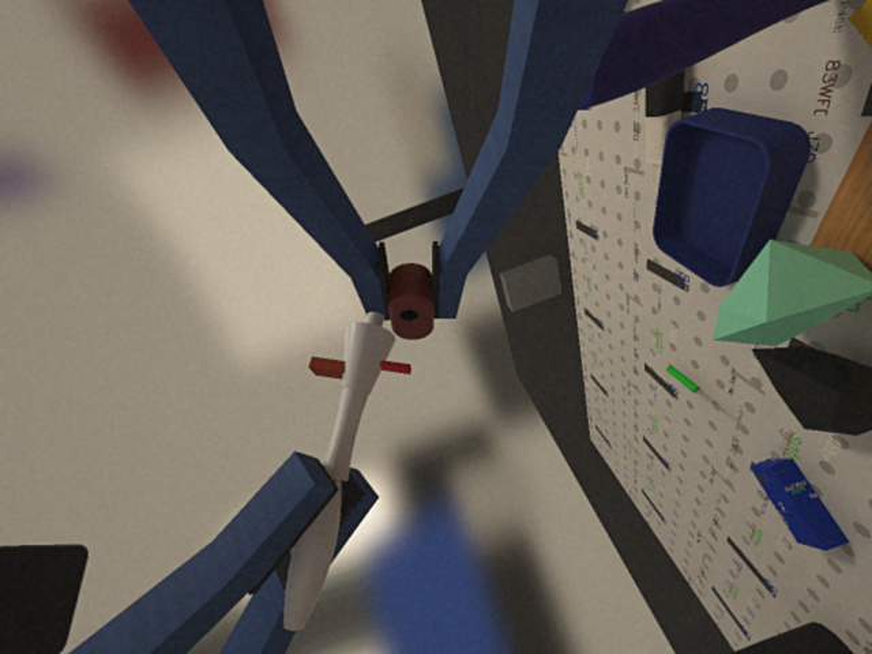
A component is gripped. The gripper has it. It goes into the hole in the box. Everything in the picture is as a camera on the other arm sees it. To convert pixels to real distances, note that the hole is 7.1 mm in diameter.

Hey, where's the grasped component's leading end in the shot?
(376, 316)
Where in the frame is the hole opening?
(409, 315)
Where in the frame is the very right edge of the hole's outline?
(418, 315)
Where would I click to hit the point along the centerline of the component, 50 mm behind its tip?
(337, 460)
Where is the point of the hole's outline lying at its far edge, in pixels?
(408, 320)
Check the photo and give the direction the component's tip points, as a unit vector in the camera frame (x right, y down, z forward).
[0.14, -0.87, 0.47]
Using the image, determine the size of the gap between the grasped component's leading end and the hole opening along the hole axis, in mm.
1.8 mm
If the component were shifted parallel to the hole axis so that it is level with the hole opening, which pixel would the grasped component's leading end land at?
(376, 311)
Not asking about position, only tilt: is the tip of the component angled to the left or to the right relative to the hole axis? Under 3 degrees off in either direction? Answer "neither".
Right
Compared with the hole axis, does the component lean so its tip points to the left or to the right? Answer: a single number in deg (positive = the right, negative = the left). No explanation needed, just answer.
10
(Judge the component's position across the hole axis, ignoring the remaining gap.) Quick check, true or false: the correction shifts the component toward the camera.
False
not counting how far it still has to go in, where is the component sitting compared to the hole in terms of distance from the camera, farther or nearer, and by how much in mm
nearer, 1.7 mm
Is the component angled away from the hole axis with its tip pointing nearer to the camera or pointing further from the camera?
Nearer
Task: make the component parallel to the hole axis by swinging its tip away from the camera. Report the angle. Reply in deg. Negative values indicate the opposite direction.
5
